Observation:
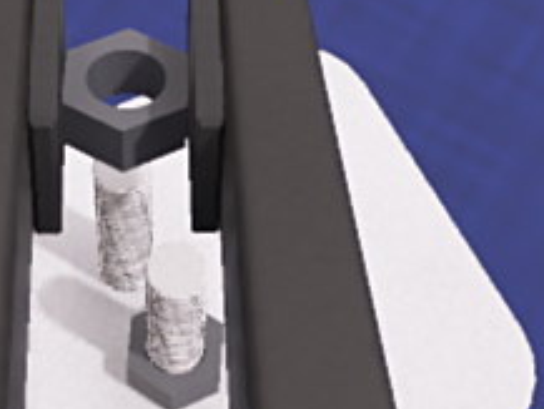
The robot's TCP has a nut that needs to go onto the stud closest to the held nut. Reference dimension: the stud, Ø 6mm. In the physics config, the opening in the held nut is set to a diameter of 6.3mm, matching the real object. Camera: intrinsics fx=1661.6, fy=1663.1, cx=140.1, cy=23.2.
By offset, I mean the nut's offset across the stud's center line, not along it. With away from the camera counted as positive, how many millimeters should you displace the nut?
0.7 mm
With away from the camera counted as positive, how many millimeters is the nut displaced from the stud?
-0.7 mm
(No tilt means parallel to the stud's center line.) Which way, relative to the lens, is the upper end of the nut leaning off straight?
Away from the lens
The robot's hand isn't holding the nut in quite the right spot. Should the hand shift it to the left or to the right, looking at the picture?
It should shift it to the right.
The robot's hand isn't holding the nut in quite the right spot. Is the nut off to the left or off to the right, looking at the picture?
It's off to the left.
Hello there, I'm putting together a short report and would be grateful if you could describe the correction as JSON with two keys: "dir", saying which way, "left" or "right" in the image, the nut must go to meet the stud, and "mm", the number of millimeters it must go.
{"dir": "right", "mm": 4.2}
